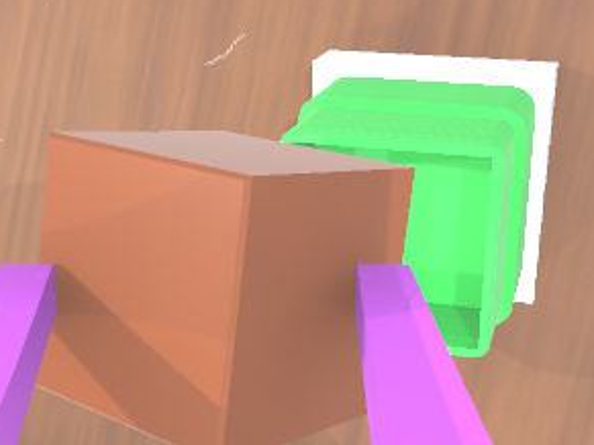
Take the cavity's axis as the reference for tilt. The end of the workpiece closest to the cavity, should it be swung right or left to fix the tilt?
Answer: It should be swung left.
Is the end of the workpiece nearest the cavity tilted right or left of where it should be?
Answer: right
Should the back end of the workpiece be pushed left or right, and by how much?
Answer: Right, 21.5°
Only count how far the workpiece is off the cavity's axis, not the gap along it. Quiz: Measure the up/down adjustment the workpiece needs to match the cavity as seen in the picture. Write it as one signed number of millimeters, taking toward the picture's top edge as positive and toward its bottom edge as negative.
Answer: -7.7 mm
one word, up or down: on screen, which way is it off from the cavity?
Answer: up
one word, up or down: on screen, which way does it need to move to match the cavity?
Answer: down
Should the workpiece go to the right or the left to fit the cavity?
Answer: It should go to the right.
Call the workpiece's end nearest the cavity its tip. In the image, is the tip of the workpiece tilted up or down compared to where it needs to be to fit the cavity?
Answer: down
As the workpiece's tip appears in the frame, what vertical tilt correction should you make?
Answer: Tip tilted up
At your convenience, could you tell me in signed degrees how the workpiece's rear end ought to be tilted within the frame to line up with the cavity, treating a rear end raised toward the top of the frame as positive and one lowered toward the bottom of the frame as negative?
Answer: -11.0°
